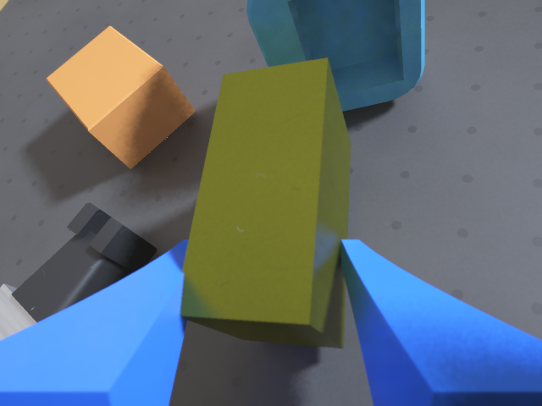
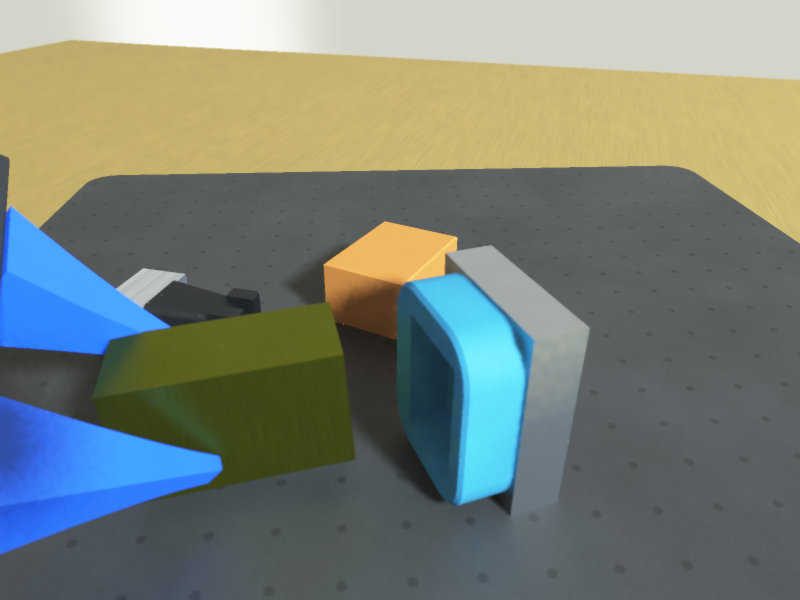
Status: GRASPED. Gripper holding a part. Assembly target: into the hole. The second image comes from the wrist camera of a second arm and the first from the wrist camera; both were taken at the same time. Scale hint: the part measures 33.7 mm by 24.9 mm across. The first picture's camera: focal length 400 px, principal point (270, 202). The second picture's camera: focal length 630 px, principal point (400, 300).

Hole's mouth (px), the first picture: (351, 44)
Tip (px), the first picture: (293, 112)
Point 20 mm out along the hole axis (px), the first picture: (359, 99)
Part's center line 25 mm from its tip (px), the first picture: (283, 199)
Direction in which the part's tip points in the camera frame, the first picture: [0.11, -0.91, 0.41]
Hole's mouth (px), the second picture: (429, 398)
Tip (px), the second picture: (342, 379)
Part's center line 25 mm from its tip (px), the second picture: (246, 397)
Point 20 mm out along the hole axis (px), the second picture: (352, 416)
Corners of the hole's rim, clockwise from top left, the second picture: (411, 313), (454, 370), (447, 483), (409, 419)
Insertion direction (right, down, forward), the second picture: [0.93, -0.17, 0.31]
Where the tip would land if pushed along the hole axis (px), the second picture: (404, 366)
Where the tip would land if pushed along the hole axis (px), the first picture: (291, 66)
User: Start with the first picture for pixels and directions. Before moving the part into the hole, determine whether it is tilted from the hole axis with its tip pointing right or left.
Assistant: Right
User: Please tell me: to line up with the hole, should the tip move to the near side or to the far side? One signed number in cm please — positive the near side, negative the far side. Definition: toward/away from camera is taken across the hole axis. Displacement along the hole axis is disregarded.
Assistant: 0.43
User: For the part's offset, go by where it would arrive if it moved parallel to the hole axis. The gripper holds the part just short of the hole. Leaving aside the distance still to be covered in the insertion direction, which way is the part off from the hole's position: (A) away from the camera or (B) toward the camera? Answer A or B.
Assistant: A
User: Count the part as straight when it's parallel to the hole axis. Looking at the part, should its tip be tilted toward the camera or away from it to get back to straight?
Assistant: away
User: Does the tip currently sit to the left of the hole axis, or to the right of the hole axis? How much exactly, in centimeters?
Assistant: 1.66 cm left
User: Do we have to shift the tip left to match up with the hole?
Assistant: No
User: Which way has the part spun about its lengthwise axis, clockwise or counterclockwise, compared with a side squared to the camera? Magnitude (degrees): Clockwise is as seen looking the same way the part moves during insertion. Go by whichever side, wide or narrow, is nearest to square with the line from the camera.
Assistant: 19° counterclockwise
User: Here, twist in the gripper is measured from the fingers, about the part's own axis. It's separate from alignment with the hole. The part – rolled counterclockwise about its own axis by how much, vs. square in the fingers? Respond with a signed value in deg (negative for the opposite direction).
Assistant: 19
